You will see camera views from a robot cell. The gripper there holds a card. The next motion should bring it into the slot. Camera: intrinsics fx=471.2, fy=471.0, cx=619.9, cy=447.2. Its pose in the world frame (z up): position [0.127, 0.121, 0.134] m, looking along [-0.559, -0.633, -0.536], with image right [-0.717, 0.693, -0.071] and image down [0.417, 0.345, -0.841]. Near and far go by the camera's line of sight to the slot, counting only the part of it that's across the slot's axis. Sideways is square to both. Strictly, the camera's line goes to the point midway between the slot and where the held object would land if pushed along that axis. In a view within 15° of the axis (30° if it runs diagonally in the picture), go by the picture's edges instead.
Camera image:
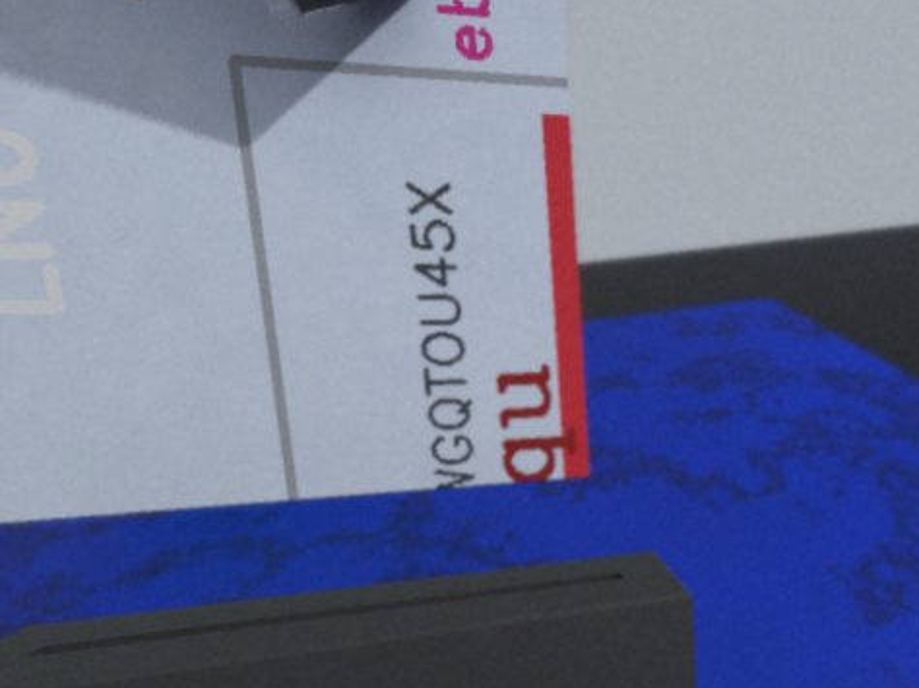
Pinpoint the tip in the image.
(321, 498)
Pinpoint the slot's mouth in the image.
(361, 609)
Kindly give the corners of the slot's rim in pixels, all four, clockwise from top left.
(27, 657), (48, 645), (616, 572), (620, 579)
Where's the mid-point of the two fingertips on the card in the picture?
(194, 45)
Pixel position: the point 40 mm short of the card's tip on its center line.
(265, 61)
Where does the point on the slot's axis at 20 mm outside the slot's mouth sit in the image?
(338, 415)
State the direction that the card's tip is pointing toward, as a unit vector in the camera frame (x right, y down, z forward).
[0.05, 0.99, 0.13]
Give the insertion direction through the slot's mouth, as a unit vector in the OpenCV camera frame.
[0.05, 0.99, 0.13]
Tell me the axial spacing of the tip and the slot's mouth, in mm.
12 mm
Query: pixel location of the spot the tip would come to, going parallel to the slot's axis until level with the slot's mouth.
(335, 609)
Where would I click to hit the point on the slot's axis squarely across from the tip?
(347, 497)
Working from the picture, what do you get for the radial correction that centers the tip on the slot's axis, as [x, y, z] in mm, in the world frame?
[-1.9, 1.9, 0.0]
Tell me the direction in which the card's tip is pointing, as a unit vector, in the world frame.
[0.31, 0.29, -0.90]
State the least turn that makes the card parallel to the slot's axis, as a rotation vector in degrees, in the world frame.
[0, 0, 0]
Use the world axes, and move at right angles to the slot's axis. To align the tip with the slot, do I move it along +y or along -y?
+y
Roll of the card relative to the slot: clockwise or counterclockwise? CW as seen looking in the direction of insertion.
clockwise
